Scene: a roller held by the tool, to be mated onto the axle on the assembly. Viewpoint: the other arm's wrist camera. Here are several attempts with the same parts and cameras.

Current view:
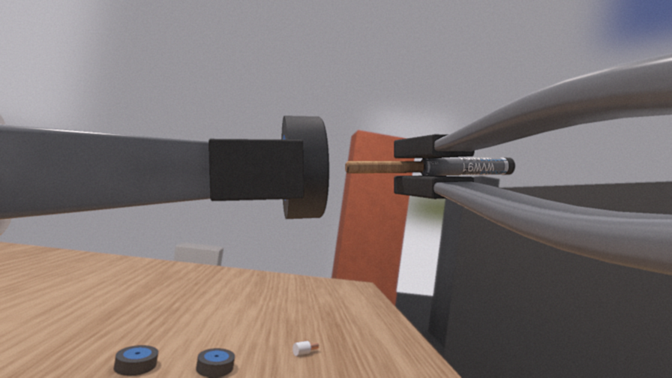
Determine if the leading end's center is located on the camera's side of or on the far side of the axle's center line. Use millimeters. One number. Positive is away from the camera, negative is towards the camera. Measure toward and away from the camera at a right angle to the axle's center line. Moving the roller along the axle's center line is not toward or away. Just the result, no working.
0

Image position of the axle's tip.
(345,167)

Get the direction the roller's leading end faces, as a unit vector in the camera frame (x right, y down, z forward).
[0.97, -0.02, 0.23]

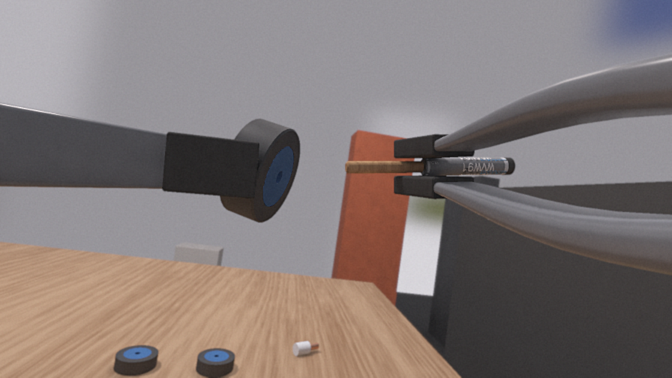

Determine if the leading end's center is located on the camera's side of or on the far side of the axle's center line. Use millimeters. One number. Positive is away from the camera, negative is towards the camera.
6

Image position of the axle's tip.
(345,167)

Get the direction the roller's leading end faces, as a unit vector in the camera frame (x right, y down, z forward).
[0.92, 0.33, -0.19]

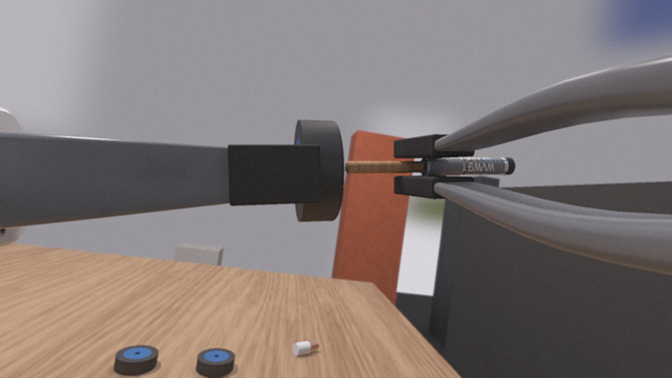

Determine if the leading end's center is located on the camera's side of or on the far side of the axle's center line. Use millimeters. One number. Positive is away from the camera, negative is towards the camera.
0

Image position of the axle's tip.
(345,167)

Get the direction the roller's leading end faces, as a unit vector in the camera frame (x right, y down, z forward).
[0.97, -0.01, 0.23]

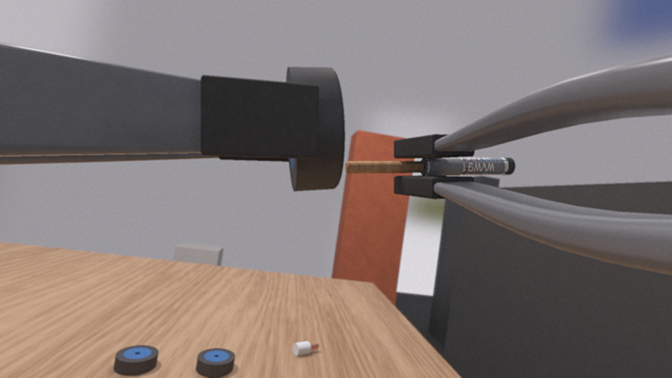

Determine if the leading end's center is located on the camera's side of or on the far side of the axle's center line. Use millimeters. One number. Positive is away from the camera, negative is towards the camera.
-23

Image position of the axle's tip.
(345,167)

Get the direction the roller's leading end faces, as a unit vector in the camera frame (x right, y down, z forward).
[0.98, -0.06, 0.21]

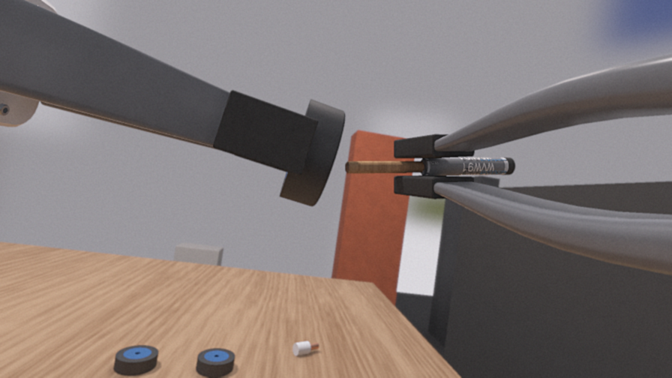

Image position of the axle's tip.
(345,167)

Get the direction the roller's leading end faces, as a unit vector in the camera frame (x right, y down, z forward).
[0.94, 0.30, 0.18]

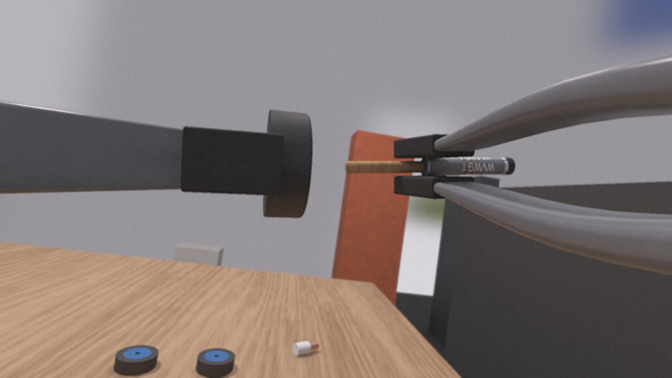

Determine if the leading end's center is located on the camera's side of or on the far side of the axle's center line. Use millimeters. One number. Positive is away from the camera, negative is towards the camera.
-3

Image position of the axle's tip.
(345,167)

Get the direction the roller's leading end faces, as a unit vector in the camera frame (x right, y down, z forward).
[0.97, 0.05, 0.25]

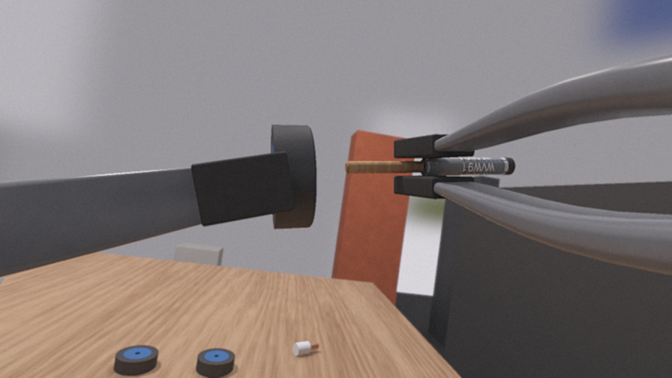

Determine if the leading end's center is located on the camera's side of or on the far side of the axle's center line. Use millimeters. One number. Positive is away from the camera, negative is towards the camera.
0

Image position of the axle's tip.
(345,167)

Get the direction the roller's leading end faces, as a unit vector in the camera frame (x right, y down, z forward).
[0.97, -0.02, 0.23]

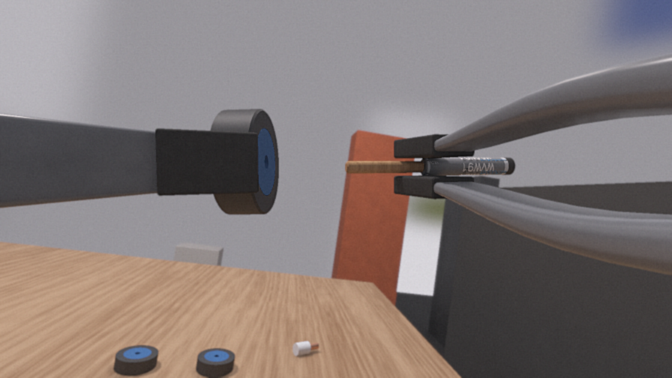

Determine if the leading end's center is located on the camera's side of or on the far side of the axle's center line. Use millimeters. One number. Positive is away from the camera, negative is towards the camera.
-1

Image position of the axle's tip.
(345,167)

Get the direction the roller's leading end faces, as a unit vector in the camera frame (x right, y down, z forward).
[1.00, -0.01, -0.08]
